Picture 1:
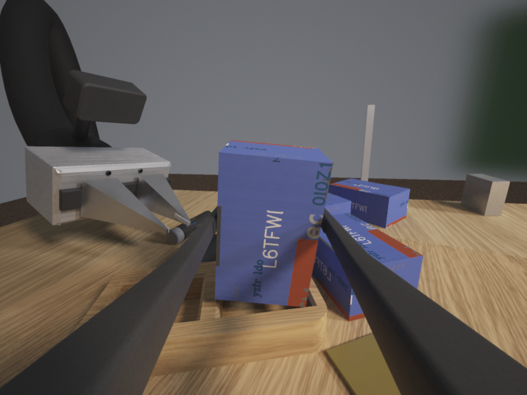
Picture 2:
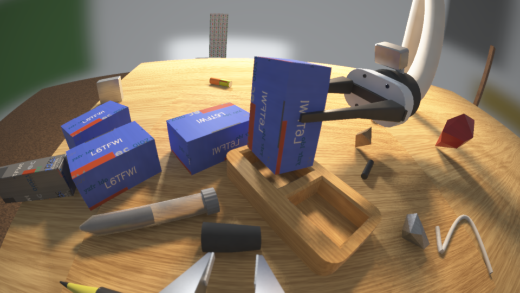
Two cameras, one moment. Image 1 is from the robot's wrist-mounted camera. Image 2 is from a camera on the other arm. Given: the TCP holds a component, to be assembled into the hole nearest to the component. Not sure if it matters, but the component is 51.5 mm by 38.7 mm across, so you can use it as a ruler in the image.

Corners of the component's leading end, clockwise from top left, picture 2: (247, 146), (281, 141), (312, 165), (274, 174)
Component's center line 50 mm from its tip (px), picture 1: (268, 209)

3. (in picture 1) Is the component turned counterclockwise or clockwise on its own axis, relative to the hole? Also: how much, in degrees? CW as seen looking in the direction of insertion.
Clockwise, 9°

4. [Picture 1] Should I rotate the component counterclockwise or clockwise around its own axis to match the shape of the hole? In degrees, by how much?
Counterclockwise, 9°

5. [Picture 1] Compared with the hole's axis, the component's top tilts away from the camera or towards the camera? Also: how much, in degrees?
Towards, 4°

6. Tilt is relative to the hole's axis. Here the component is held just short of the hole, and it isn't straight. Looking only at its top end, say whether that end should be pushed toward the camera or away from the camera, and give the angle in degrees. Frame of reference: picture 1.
Away from the camera, 4°
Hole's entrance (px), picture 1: (262, 286)
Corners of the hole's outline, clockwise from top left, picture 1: (220, 273), (294, 265), (312, 303), (218, 315)
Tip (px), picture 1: (261, 280)
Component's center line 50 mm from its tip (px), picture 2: (286, 101)
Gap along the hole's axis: 5.6 mm
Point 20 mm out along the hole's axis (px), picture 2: (279, 142)
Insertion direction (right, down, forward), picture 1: [0.03, 0.96, 0.29]
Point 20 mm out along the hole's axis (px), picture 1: (261, 259)
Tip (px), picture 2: (278, 155)
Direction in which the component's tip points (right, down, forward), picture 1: [-0.09, 0.93, 0.36]
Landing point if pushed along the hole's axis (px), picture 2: (277, 160)
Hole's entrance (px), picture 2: (276, 160)

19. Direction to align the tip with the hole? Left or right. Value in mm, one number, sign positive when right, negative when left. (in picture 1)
+0.4

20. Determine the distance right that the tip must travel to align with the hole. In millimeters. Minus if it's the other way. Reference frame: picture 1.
+0.4

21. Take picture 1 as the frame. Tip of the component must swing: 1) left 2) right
2

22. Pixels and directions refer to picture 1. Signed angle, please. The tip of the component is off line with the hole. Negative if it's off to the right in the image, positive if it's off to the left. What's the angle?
7°
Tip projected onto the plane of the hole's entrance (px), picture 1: (261, 288)
